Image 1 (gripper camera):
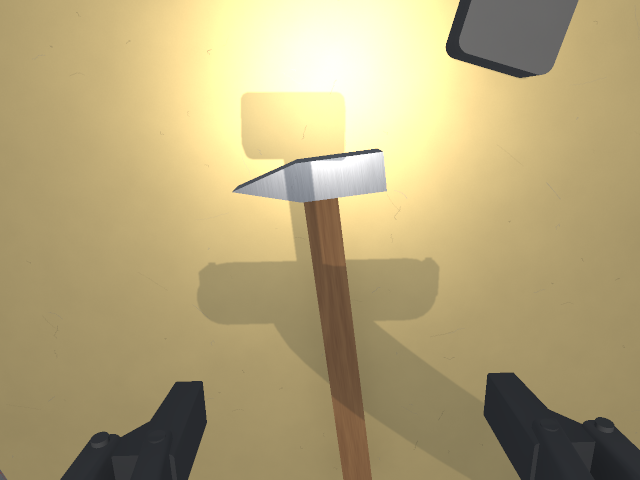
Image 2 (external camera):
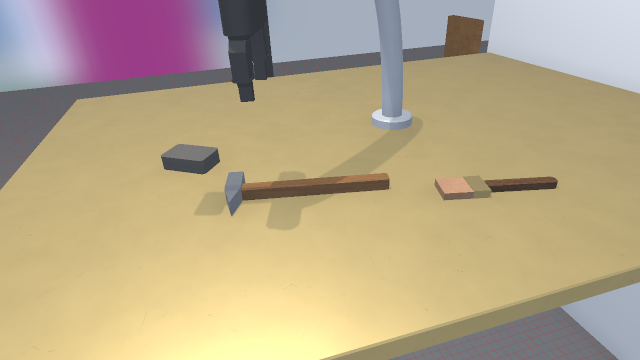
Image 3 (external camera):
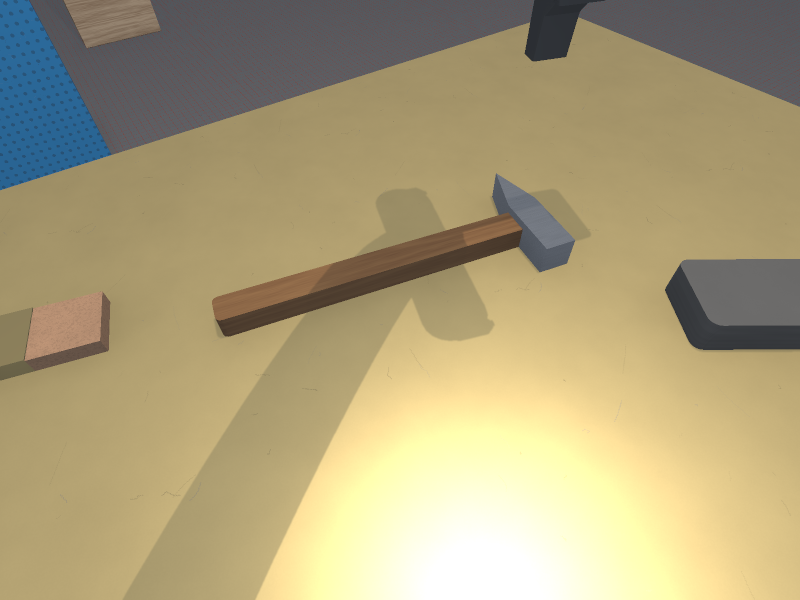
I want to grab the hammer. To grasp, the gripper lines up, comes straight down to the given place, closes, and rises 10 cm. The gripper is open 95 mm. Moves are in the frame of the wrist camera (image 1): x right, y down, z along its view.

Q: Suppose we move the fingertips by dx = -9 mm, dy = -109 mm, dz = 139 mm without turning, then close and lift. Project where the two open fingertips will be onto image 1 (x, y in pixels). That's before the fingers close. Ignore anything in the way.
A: (245, 155) and (392, 152)

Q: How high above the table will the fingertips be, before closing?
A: 9 mm

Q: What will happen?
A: It slips out as the fingers close.
